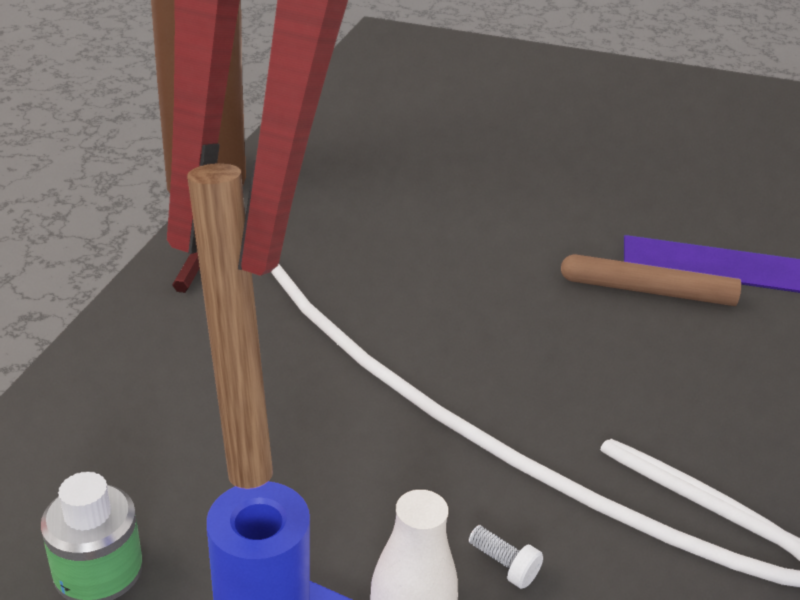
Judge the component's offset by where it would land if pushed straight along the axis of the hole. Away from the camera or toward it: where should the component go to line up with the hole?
Toward it
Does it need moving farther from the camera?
No.
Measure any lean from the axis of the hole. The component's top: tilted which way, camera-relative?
Away from the camera.
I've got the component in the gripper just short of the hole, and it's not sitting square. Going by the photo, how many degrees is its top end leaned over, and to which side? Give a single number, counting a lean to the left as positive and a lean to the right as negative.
3°
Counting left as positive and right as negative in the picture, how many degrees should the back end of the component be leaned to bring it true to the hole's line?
-3°
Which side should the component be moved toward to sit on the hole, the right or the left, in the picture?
right
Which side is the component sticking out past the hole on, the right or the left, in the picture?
left
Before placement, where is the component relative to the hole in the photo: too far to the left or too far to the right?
It's too far to the left.
